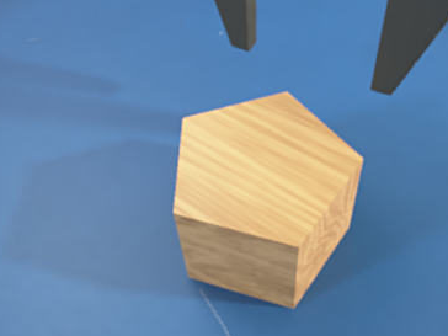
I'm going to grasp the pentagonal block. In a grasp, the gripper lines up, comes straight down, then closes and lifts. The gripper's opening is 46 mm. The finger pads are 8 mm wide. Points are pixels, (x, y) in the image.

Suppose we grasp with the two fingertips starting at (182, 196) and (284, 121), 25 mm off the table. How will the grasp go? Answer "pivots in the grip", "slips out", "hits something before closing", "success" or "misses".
hits something before closing
